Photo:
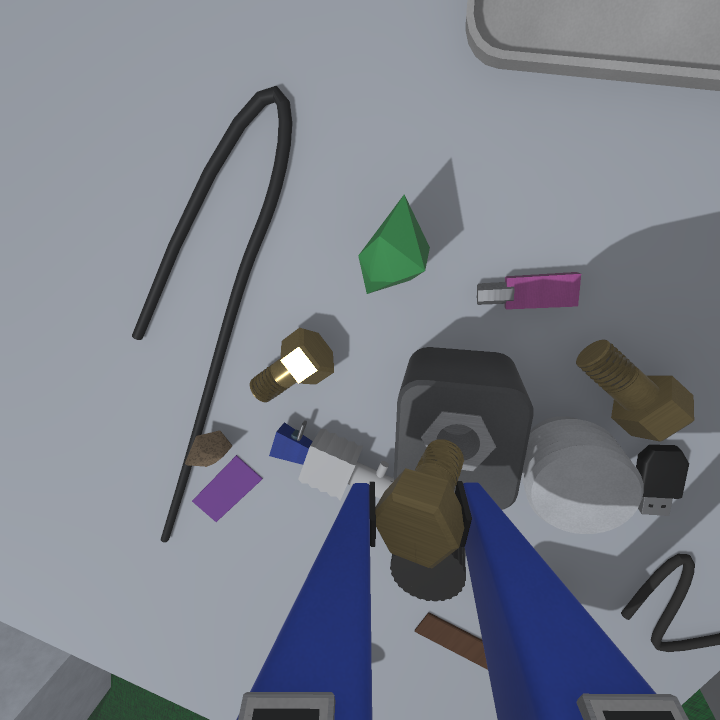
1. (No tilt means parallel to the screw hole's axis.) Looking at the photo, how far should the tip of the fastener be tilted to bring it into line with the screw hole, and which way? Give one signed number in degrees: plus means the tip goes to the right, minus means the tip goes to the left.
-12.4°

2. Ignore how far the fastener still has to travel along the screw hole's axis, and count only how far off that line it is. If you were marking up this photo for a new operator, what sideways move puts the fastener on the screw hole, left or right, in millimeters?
Right, 5.2 mm

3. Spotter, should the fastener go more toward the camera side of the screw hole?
Yes
